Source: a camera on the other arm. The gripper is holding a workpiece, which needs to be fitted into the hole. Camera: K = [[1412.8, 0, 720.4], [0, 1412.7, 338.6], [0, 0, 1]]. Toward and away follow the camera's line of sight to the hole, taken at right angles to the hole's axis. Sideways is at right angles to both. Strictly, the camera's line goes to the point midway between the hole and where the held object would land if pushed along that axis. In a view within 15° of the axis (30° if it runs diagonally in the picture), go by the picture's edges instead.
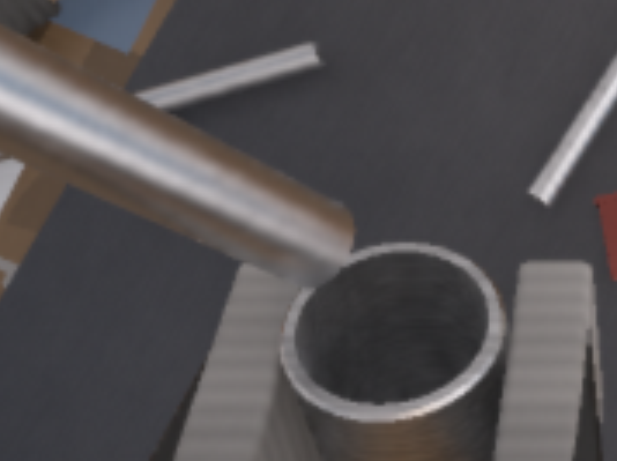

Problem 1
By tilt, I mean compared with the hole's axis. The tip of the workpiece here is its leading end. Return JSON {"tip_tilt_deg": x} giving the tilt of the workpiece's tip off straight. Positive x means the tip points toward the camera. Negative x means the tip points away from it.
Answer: {"tip_tilt_deg": -2}
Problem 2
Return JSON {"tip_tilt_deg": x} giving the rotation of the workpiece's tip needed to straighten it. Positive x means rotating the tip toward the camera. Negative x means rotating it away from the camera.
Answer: {"tip_tilt_deg": 2}
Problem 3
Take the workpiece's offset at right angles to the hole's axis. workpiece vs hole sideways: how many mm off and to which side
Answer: 3.8 mm, left
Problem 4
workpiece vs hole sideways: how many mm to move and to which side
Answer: 3.8 mm, right
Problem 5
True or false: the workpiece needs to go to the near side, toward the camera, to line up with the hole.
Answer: True
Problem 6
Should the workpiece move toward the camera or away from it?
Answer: toward
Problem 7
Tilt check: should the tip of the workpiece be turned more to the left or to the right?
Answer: left
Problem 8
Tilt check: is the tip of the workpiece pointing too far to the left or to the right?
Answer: right
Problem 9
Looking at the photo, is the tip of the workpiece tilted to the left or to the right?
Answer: To the right.
